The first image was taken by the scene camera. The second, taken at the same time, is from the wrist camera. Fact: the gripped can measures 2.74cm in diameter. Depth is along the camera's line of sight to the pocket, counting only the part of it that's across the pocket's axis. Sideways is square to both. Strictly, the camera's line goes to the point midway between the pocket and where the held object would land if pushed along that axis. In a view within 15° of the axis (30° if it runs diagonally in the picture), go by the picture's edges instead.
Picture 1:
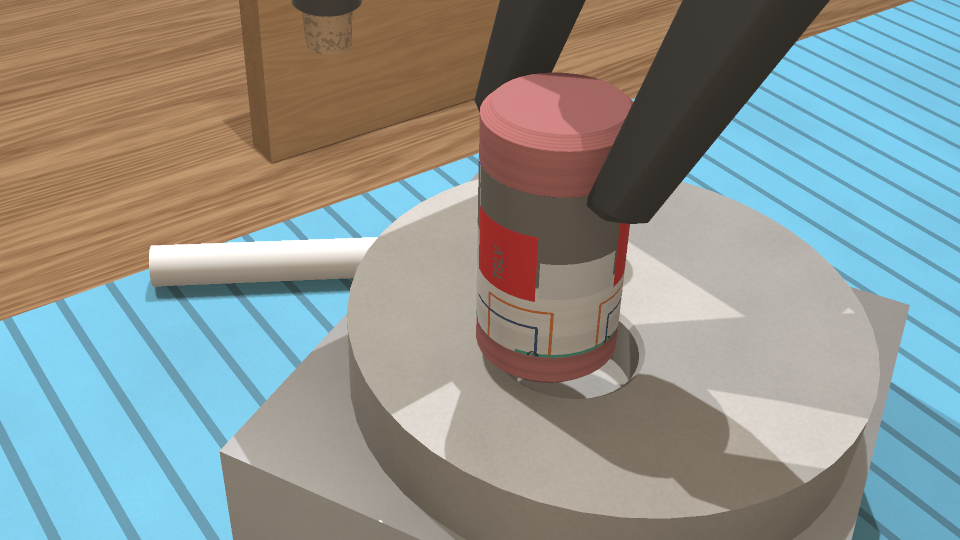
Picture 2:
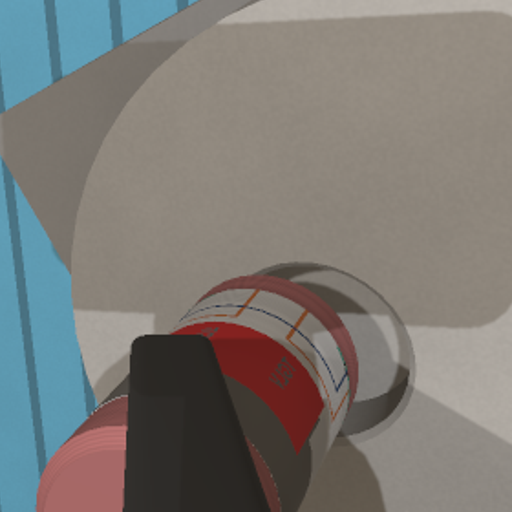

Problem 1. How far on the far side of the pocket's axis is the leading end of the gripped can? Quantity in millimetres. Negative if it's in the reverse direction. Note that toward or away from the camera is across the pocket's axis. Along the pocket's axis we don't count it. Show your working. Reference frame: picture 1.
Picture 1: leading end at (545, 343), pocket at (567, 343)
Picture 2: leading end at (271, 355), pocket at (312, 356)
Let g be the gap along the axis, d the offset away from picture 1's camera, and s the offset to the right in picture 1
s ≈ -4.4 mm
In picture 1 it looks -0.6 mm out along the axis: 0.75 g + 0.66 d + 0.01 s = -0.6
In picture 2 it looks 3.0 mm out along the axis: 0.53 g - 0.81 d + 0.26 s = 3.0
Solving: g = 2.4 mm, d = -3.6 mm
Answer: -3.6
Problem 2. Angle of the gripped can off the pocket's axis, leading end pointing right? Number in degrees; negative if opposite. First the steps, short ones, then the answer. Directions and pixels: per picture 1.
Leading end at (545, 343)
50 mm back along its center line: (560, 113)
If it were straight, that would be at (571, 121)
The difference has a component of 12.4 px left
At about 5.96 px/mm, that's 12.4 / 5.96 = 2.1 mm
Its tail end leans asin(2.1 / 50) = 2° that way, so its leading end points right
Answer: 2
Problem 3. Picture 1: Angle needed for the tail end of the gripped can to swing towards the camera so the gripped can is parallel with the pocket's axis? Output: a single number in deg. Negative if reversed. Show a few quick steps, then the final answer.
Leading end at (545, 343)
50 mm back along its center line: (560, 113)
If it were straight, that would be at (571, 121)
The difference has a component of 6.9 px away from the camera
At about 2.97 px/mm, that's 6.9 / 2.97 = 2.3 mm
Its tail end leans asin(2.3 / 50) = 3° that way, so its leading end points towards the camera
Answer: 3
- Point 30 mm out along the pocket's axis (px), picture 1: (584, 222)
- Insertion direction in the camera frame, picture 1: [-0.05, 0.78, 0.62]
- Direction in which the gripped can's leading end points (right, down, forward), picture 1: [-0.01, 0.82, 0.58]
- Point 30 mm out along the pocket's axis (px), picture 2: (251, 464)
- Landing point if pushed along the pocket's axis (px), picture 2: (276, 348)
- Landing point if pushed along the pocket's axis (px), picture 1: (544, 352)
